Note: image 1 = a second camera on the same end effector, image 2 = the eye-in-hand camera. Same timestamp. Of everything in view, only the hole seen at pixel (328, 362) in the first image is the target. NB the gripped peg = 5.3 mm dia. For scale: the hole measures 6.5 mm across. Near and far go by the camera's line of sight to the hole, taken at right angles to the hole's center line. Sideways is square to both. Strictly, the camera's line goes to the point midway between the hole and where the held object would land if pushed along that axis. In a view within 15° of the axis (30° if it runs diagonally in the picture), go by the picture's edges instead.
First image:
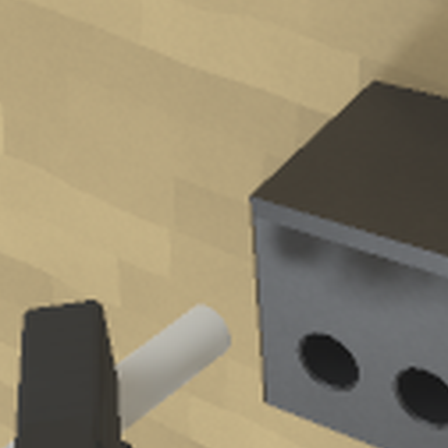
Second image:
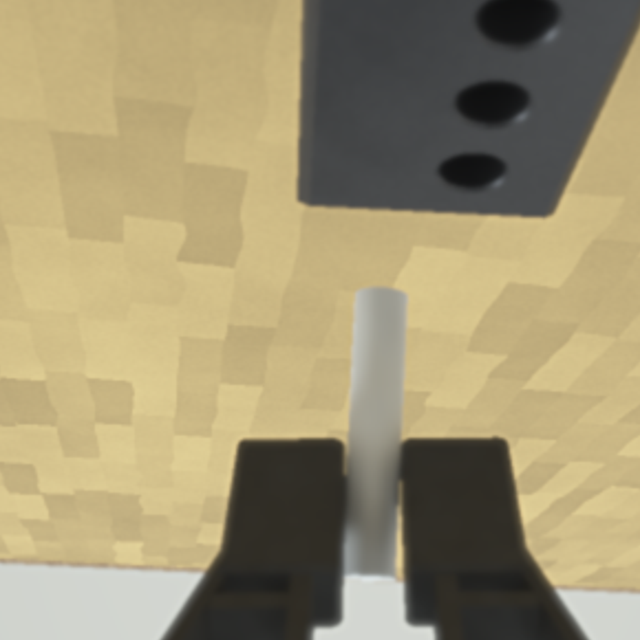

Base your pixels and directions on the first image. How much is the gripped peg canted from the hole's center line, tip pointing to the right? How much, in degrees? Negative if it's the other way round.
+7
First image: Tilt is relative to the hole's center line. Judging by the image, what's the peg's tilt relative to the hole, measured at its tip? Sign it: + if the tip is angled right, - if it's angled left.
7°
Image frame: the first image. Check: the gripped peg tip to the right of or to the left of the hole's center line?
left
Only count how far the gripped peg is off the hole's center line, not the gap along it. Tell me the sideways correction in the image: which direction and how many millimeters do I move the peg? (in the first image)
Right, 10.8 mm
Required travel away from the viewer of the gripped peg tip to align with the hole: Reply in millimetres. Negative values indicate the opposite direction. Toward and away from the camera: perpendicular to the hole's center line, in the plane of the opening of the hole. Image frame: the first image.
+2.5
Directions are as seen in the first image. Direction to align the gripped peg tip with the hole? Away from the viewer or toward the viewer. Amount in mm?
2.5 mm away
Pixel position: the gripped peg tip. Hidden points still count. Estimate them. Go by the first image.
x=210, y=329
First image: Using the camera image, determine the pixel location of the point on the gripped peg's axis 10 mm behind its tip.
x=143, y=380
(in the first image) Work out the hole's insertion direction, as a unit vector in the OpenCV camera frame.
[0.60, -0.37, 0.70]
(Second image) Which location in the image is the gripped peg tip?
x=381, y=295
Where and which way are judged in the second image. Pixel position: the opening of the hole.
x=471, y=173
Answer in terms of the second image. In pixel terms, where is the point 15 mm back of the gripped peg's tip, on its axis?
x=374, y=441
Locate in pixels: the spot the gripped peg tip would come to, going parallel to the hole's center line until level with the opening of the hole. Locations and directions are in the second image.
x=382, y=208
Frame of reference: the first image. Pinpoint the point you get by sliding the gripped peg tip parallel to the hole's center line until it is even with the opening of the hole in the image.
x=261, y=277
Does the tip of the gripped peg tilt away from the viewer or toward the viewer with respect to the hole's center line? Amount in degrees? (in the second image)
7° toward
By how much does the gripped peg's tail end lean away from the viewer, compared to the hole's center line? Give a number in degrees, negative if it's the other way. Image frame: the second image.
+7
